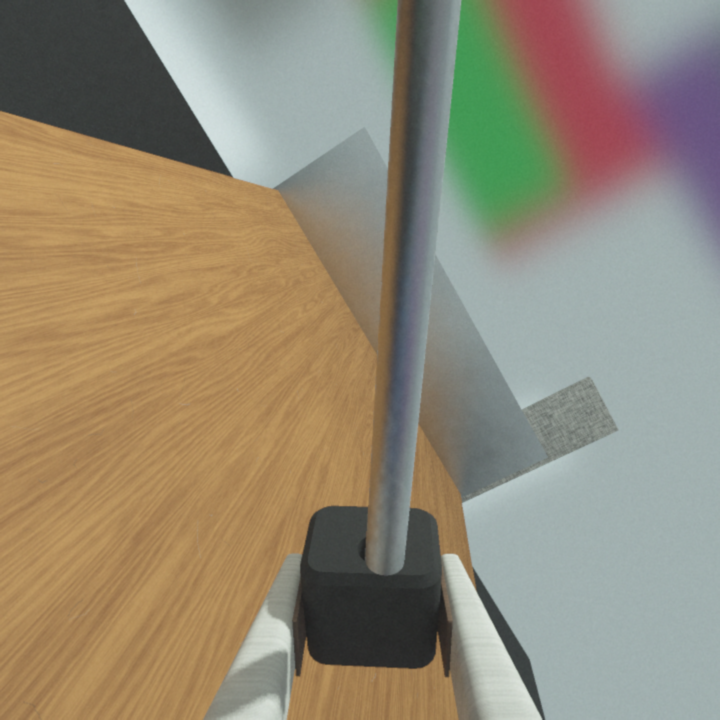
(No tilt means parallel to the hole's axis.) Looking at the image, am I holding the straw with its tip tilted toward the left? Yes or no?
Yes
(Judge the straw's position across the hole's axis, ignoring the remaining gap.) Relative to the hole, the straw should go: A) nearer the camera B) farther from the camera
B
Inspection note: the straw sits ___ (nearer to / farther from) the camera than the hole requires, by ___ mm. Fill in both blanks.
Nearer to, 10.6 mm
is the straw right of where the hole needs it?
yes
